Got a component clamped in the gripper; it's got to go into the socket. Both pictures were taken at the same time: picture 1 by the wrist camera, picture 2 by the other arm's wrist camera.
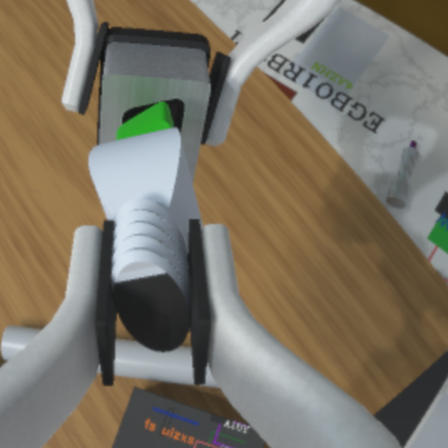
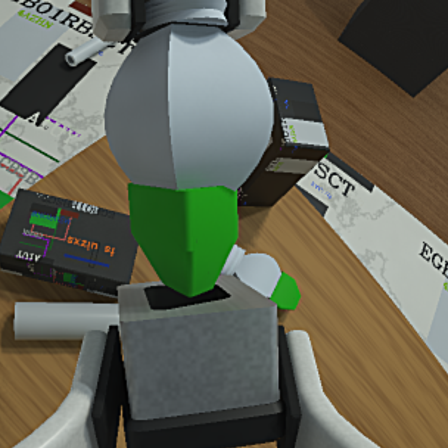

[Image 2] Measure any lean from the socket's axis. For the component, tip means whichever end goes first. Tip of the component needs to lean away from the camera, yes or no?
No

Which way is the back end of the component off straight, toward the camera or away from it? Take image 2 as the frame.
Toward the camera, by 7°.

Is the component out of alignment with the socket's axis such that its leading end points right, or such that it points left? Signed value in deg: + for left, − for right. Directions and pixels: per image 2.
1

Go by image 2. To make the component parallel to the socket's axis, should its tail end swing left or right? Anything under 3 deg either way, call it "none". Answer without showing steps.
none

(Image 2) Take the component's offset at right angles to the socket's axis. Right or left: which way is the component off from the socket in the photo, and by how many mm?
Right, 0.8 mm

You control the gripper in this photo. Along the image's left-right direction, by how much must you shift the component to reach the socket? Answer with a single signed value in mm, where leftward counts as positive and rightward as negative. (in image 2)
+0.8 mm

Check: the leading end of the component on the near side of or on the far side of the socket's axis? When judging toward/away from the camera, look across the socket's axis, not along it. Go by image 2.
Near side

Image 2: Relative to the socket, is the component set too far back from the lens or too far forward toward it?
Too far forward toward the lens, 3.8 mm.

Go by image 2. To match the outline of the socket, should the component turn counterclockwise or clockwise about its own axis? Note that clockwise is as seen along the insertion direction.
Clockwise
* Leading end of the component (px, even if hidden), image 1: (150, 130)
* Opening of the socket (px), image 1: (150, 137)
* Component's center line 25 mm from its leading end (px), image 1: (151, 188)
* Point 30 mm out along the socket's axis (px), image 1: (150, 222)
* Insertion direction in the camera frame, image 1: [-0.02, -0.75, 0.66]
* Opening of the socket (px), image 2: (185, 293)
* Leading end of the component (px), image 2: (189, 286)
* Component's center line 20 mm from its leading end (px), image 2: (184, 175)
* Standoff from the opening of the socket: 2.0 mm
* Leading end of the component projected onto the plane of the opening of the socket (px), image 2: (190, 297)
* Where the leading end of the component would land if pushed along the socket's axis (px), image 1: (150, 125)

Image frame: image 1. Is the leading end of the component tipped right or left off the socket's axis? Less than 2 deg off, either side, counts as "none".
none

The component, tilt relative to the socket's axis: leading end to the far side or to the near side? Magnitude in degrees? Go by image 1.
Far side, 7 deg

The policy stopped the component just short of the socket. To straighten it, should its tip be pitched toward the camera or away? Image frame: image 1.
Its tip should be pitched toward the camera.
